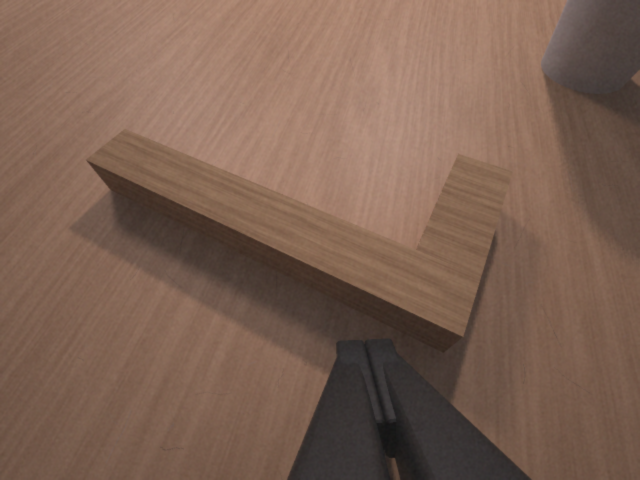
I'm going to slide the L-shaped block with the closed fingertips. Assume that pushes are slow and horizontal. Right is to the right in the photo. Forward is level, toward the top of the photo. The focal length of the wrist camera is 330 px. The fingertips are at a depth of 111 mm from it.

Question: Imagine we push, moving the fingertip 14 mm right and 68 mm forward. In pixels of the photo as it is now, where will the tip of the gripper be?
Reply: (385, 197)

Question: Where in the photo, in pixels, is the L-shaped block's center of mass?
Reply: (311, 224)

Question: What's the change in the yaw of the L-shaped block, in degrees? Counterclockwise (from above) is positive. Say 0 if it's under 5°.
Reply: 30

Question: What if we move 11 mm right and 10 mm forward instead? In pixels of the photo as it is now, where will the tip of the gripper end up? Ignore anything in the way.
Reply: (392, 323)
